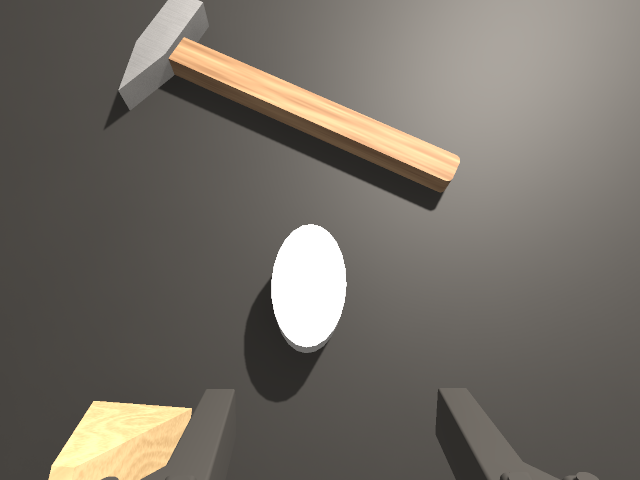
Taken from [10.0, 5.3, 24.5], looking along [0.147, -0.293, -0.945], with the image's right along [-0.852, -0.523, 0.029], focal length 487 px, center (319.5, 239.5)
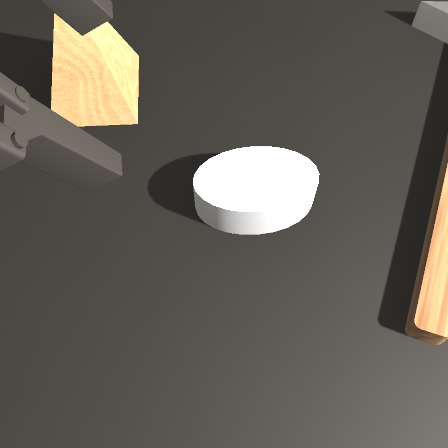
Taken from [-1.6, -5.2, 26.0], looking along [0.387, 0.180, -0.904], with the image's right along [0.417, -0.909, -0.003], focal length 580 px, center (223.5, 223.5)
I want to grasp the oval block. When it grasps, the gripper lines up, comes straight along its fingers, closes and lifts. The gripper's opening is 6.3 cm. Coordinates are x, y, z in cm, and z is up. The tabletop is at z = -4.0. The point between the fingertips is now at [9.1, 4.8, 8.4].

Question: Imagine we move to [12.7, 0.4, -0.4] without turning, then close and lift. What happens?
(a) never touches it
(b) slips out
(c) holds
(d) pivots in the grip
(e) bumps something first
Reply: a
